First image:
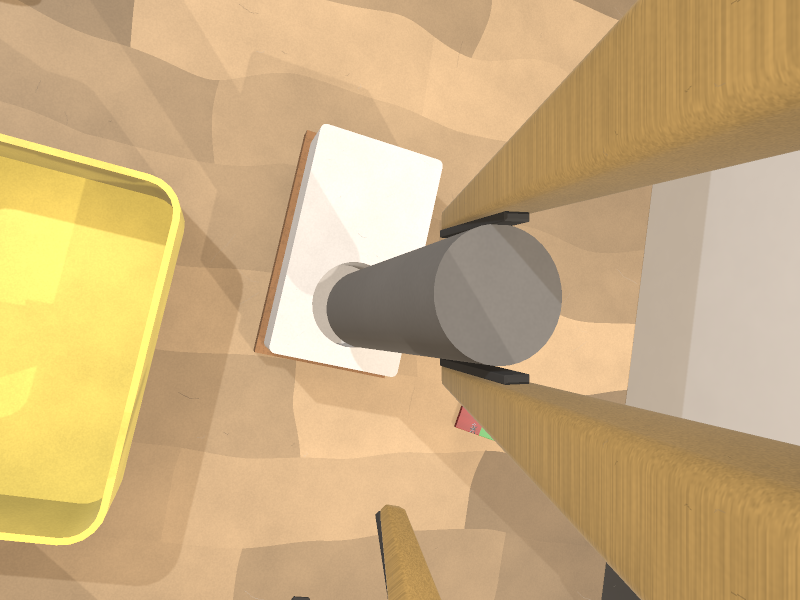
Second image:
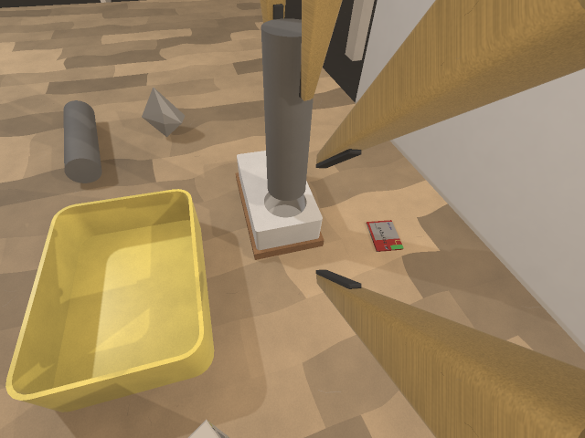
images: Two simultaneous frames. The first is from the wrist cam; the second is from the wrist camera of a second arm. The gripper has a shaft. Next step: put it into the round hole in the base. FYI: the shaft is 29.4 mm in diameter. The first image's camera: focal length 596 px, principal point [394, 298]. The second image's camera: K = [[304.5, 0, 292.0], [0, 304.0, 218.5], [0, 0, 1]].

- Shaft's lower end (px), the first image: [364, 309]
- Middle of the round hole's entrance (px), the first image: [354, 304]
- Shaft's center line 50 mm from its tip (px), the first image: [407, 304]
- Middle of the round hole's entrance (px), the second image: [285, 201]
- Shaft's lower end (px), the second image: [286, 187]
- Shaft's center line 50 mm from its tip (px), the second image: [287, 130]
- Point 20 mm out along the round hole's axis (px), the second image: [286, 183]
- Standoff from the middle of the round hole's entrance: 16.8 mm
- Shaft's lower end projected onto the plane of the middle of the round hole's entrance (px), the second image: [286, 202]
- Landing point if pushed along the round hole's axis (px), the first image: [354, 308]
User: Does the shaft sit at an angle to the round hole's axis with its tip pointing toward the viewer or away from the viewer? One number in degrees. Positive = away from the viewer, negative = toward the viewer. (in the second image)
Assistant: -3
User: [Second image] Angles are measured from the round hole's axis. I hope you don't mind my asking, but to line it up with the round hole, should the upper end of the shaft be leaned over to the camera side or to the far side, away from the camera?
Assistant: Camera side
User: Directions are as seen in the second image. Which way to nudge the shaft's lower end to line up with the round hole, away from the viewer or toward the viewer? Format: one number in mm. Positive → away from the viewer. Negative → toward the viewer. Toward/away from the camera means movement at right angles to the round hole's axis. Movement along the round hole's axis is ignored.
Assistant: 1.4
